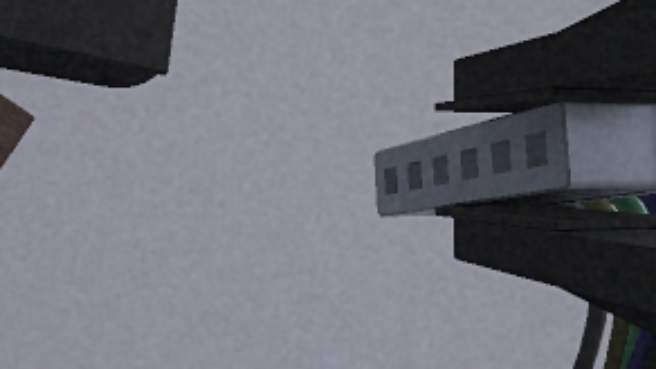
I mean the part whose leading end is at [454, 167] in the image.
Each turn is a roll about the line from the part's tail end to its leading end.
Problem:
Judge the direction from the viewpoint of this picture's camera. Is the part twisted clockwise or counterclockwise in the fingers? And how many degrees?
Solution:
counterclockwise, 7 degrees
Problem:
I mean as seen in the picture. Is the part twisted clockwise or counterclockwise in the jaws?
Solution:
counterclockwise
